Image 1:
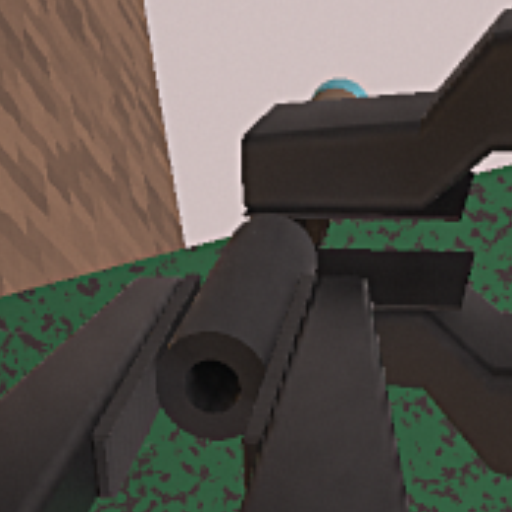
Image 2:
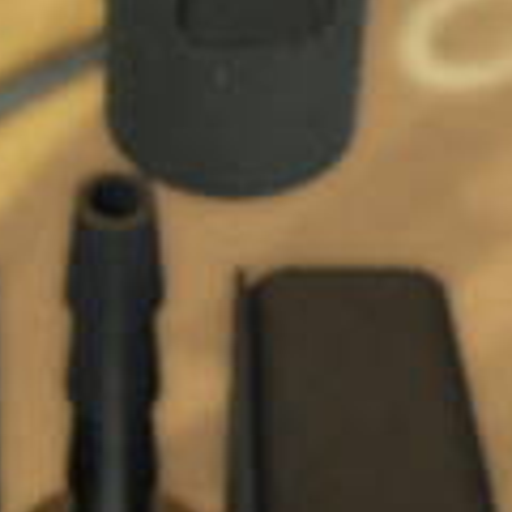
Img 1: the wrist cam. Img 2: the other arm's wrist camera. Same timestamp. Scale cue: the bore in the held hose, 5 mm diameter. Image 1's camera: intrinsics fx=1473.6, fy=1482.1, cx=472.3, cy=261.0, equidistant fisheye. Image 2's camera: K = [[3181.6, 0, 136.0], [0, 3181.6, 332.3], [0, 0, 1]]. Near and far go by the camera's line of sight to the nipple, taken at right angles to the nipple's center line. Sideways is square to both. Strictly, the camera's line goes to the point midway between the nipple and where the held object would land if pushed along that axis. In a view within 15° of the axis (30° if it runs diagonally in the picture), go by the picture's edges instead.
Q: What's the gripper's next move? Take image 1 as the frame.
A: Move the held hose 5 mm away from the camera. Then slide it straight on.
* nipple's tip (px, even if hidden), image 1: (263, 278)
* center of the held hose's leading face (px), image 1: (271, 258)
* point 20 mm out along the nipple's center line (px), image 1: (237, 337)
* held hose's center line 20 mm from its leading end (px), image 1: (243, 318)
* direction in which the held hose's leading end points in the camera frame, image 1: [0.01, -0.30, 0.96]
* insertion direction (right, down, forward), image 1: [0.00, -0.30, 0.96]
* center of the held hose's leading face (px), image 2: (230, 115)
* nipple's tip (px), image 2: (115, 199)
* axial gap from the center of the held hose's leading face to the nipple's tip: 7 mm
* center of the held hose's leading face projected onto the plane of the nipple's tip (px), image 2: (224, 234)
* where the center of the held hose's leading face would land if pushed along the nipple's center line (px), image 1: (279, 240)
